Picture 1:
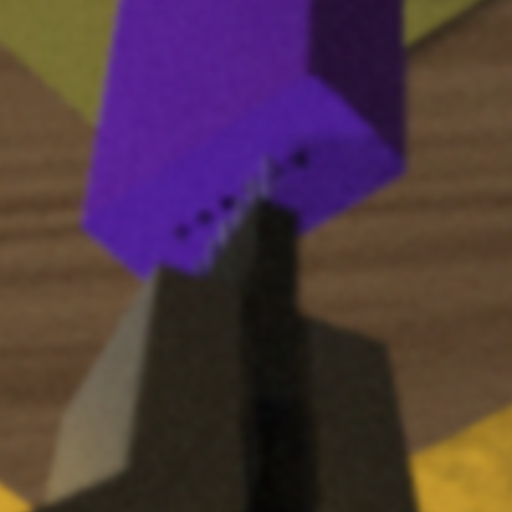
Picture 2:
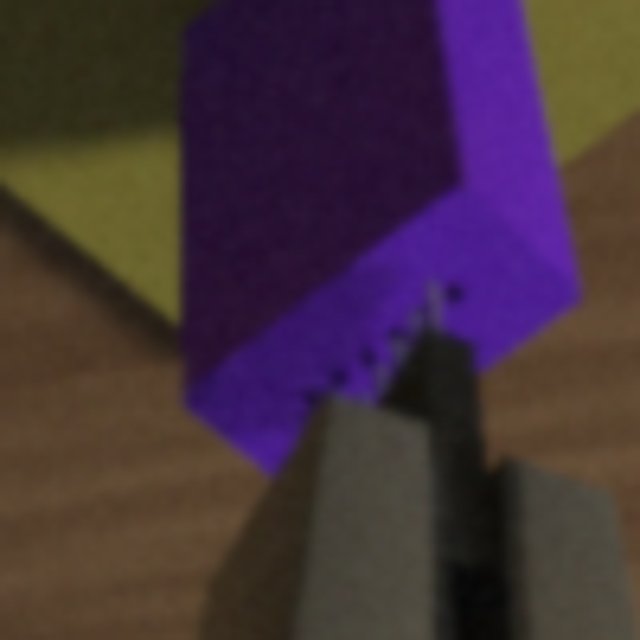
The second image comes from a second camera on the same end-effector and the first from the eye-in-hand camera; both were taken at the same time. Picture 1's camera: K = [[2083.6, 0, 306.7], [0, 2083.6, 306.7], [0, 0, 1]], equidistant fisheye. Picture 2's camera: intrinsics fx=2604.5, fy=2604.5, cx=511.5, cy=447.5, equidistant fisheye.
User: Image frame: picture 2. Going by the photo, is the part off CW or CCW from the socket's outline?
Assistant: It's off 22.8° CCW.
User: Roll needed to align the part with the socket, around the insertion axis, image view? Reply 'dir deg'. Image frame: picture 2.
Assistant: cw 22.8
